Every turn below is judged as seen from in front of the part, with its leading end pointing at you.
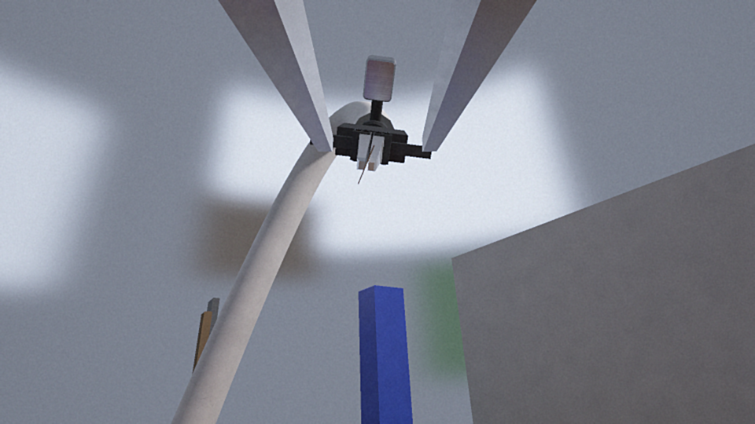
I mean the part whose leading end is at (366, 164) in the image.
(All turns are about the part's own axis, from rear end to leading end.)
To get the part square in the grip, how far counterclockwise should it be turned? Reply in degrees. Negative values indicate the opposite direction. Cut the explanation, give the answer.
16
